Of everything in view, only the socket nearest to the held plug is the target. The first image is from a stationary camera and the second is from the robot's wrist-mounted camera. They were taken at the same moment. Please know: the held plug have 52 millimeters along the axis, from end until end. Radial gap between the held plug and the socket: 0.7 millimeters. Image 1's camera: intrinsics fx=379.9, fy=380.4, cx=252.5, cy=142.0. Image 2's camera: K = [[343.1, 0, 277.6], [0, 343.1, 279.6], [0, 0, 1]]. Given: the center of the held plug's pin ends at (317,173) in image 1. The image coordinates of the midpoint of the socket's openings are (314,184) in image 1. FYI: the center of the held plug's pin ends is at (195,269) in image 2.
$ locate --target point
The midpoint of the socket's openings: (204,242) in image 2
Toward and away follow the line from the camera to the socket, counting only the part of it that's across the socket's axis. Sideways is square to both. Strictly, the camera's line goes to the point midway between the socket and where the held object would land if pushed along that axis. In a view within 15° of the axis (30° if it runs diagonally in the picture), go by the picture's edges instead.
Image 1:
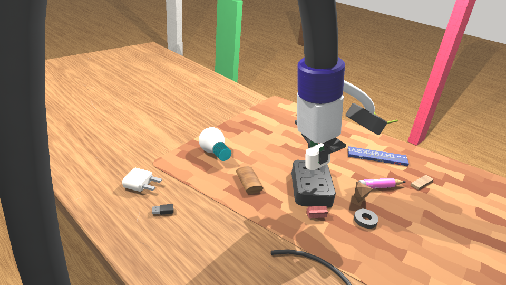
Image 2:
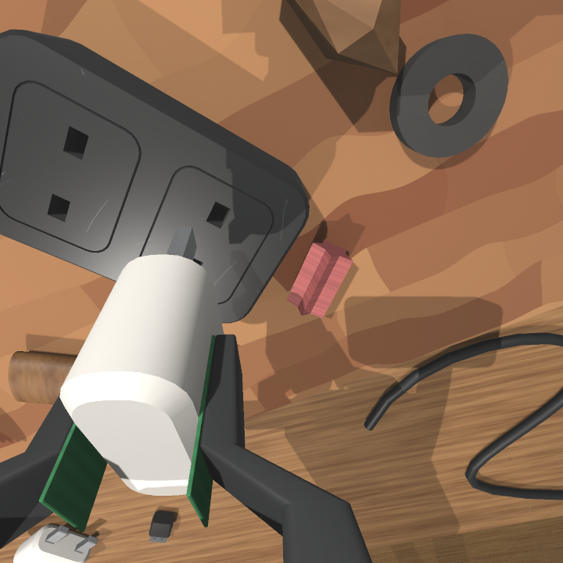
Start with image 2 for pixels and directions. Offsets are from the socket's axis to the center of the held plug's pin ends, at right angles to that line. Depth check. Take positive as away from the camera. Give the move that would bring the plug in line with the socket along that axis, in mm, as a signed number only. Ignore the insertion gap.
+1.2

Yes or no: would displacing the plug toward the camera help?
No

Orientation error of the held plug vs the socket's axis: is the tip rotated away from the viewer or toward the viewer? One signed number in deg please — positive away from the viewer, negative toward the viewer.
-9.3

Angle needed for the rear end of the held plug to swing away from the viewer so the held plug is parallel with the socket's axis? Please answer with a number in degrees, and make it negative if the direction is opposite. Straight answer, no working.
-9.3

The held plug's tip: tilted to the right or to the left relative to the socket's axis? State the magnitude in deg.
Left, 3.2°

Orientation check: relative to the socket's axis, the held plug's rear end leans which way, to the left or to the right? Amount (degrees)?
Right, 3.2°

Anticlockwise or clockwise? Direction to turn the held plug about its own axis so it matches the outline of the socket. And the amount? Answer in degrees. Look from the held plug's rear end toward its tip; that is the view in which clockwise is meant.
Clockwise, 31.8°
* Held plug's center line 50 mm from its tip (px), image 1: (318,148)
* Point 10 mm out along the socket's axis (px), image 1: (315,179)
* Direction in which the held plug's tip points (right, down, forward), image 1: [0.07, 0.81, 0.58]
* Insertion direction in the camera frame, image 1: [-0.08, 0.85, 0.52]
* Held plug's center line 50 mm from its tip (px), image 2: (148,447)
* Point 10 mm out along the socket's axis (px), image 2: (199,255)
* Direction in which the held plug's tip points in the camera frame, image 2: [-0.02, -0.64, 0.77]
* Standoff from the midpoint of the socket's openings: 20.7 mm
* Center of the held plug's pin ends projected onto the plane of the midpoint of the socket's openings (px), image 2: (205,239)
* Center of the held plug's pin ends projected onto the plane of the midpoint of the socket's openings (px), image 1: (315,184)

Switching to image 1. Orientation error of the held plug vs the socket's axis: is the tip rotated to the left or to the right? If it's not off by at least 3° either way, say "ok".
Right

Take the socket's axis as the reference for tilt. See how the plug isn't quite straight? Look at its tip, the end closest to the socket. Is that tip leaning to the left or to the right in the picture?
Right
